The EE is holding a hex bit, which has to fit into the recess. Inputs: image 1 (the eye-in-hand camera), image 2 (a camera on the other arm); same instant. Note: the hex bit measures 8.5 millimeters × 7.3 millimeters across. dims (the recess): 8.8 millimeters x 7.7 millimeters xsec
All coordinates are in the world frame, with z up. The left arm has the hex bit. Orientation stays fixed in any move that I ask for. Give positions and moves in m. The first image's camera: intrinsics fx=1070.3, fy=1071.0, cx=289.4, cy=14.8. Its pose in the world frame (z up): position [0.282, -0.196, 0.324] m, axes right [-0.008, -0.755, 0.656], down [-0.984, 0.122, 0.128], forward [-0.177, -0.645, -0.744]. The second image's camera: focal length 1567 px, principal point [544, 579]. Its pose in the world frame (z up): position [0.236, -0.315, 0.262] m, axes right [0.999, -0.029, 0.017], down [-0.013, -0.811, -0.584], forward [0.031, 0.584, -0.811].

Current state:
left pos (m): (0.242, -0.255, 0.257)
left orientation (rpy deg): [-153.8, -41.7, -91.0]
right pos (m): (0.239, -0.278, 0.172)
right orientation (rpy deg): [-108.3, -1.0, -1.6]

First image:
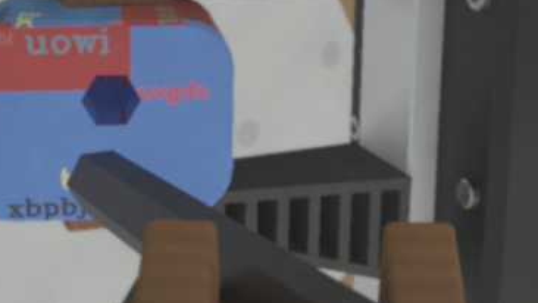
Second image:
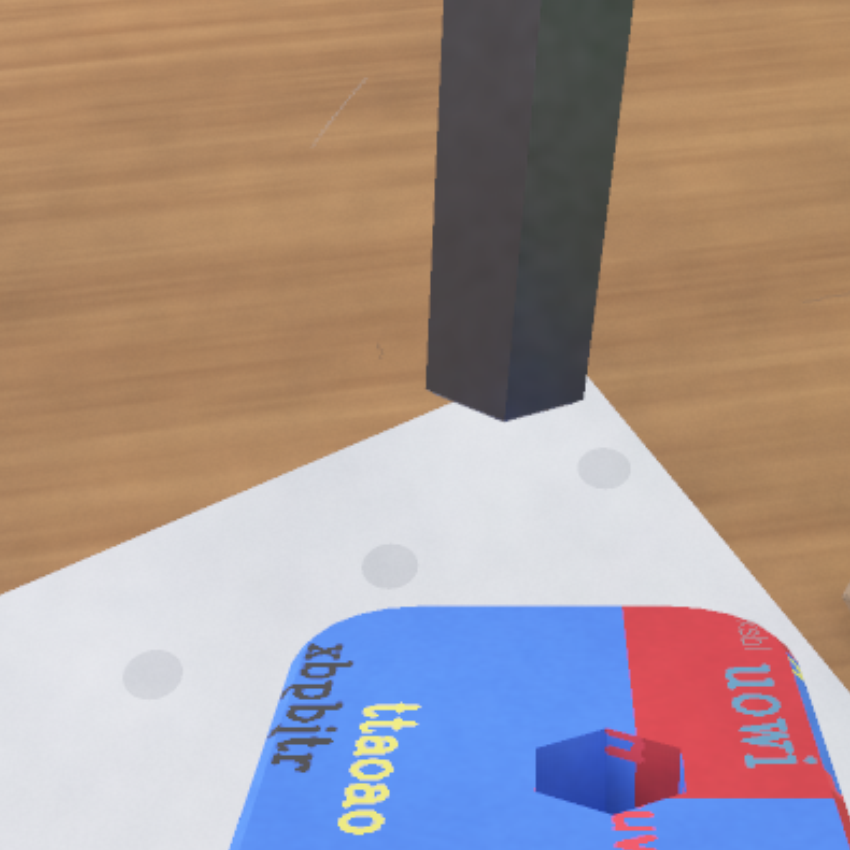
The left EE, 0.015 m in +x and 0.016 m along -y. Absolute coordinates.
(0.257, -0.271, 0.257)
